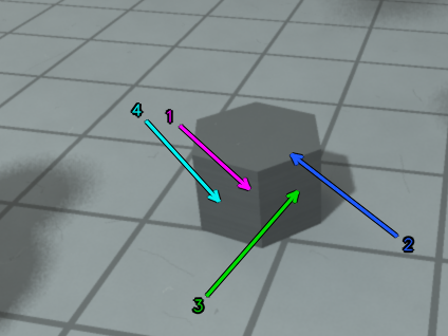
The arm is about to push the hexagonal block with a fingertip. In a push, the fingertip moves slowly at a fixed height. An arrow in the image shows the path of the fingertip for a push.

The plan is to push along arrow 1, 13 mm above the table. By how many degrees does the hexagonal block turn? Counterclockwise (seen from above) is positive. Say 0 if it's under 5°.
43
